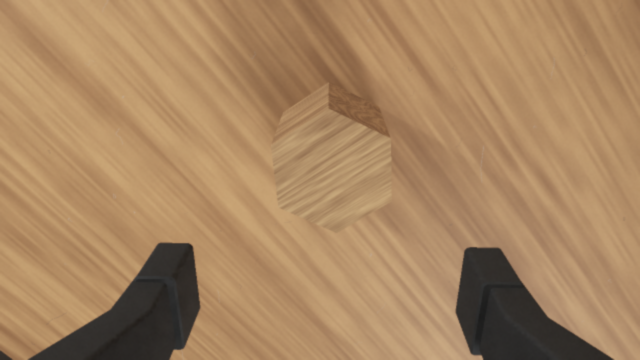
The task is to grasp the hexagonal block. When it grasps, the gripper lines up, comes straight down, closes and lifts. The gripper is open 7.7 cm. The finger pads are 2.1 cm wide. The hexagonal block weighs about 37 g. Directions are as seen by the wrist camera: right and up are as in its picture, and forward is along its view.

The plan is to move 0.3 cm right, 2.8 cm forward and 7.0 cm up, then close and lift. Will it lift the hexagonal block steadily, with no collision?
No
